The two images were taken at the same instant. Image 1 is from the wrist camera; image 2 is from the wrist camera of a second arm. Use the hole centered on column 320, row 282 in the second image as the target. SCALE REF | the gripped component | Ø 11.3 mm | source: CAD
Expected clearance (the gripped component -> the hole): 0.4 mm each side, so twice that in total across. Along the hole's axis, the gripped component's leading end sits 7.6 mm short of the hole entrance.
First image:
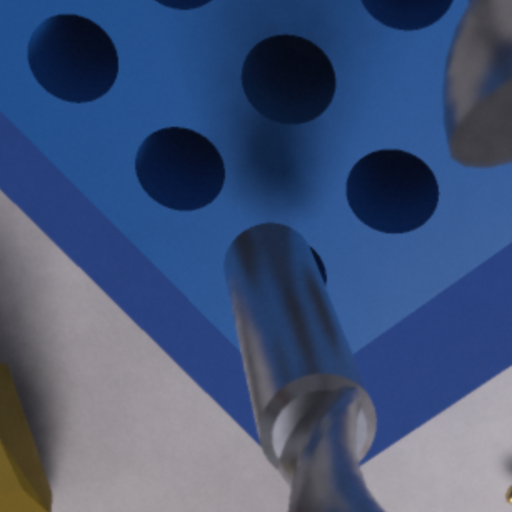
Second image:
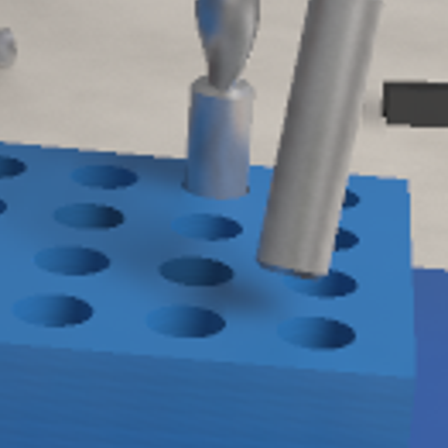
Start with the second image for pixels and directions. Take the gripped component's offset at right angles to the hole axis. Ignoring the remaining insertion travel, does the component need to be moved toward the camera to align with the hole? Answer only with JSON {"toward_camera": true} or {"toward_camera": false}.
{"toward_camera": false}

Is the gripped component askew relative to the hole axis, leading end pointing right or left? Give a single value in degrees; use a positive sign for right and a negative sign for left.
-6.9

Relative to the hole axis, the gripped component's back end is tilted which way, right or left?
right

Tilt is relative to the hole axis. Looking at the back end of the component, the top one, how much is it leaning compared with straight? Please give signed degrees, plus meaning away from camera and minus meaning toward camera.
+18.4°

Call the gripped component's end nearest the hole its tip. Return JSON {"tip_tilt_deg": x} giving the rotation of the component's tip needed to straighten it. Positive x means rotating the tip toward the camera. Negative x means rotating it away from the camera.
{"tip_tilt_deg": -18.4}
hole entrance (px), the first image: (392, 191)
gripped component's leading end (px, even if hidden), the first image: (267, 261)
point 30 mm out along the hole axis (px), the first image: (361, 312)
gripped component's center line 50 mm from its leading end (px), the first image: (330, 468)
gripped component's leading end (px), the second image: (289, 273)
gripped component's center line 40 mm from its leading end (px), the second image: (344, 13)
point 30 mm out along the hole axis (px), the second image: (335, 103)
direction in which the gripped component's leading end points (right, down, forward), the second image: [-0.21, 0.98, 0.06]
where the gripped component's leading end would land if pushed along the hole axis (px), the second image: (286, 319)
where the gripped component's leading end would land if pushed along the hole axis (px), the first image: (279, 233)

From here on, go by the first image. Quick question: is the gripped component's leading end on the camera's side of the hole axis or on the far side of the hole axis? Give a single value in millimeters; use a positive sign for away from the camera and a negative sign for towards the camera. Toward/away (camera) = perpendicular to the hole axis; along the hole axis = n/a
11.3

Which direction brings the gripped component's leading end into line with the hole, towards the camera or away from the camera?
towards
